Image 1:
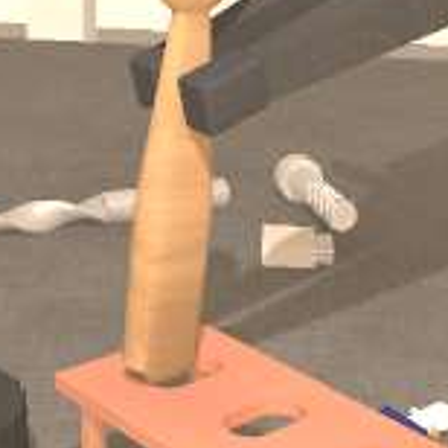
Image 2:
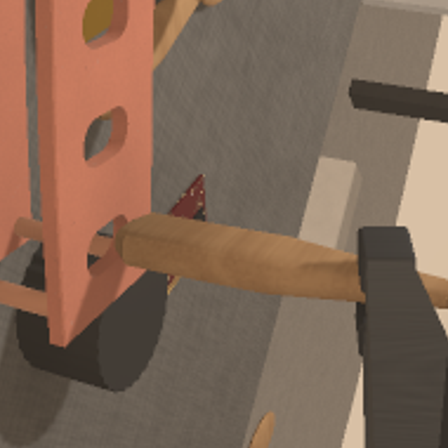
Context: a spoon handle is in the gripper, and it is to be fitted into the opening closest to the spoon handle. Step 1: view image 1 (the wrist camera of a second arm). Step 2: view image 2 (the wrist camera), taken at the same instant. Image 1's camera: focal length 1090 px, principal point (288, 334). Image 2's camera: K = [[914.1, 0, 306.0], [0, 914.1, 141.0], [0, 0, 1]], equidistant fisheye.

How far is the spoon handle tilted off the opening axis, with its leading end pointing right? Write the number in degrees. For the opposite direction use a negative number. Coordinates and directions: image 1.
-4
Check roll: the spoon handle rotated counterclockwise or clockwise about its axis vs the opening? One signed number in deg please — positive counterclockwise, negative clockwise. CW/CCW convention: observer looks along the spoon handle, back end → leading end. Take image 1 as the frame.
0
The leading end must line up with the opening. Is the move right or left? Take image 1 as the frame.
Right
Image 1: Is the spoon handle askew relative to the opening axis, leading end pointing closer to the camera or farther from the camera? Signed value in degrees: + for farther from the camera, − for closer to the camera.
1
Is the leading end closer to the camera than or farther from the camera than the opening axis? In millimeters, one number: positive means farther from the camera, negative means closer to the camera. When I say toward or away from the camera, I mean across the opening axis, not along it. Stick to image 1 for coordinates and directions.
-3.9
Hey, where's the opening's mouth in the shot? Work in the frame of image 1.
(182, 370)
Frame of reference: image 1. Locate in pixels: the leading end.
(158, 374)
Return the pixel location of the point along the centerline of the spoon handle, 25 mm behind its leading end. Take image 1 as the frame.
(168, 262)
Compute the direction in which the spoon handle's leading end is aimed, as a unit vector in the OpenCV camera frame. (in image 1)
[-0.13, 0.90, 0.42]
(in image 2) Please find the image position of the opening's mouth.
(108, 245)
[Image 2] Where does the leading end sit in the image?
(126, 235)
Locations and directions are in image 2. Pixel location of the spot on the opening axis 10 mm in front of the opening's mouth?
(149, 254)
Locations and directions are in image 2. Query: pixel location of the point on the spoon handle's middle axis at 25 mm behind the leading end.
(227, 255)
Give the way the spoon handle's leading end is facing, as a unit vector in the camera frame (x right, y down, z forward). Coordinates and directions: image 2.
[-0.94, -0.13, 0.32]
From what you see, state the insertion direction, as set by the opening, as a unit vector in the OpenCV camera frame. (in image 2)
[-0.95, -0.16, 0.27]
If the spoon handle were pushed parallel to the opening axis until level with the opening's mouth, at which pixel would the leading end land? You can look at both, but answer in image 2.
(122, 234)
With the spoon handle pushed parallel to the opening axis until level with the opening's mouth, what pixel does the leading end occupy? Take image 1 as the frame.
(158, 378)
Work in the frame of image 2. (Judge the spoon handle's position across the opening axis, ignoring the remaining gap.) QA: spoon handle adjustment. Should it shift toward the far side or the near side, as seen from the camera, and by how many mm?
Near side, 5.6 mm
